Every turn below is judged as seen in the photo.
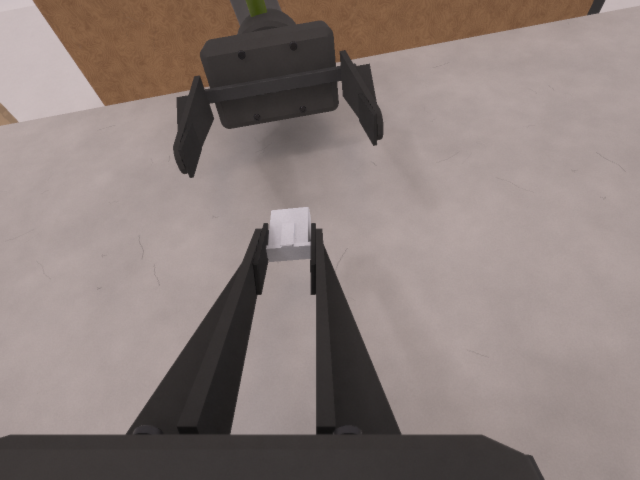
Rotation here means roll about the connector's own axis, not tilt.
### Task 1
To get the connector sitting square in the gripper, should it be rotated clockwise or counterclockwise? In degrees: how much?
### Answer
clockwise, 7 deg
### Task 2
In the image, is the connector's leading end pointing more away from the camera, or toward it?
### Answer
away
